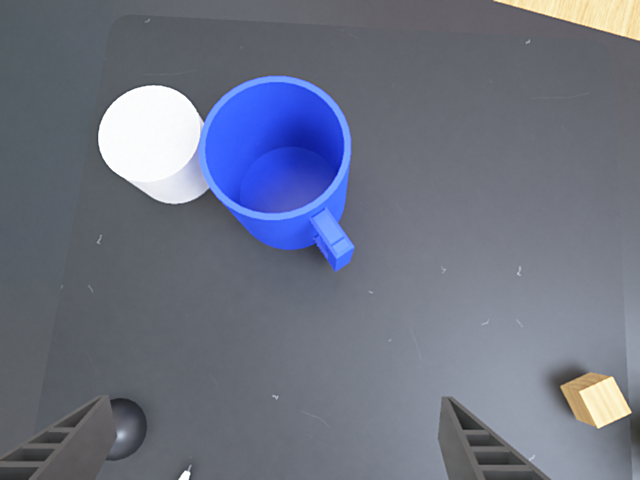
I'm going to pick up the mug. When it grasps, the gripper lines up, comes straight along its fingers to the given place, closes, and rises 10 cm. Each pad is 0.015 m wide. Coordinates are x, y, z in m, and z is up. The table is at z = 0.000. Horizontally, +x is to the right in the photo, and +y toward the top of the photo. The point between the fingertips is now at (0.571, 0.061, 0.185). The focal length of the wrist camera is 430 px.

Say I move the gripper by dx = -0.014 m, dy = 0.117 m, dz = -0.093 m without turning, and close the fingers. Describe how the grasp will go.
It's held firmly, and lifts cleanly.

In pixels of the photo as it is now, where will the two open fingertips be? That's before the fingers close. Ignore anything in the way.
(189, 159) and (362, 157)
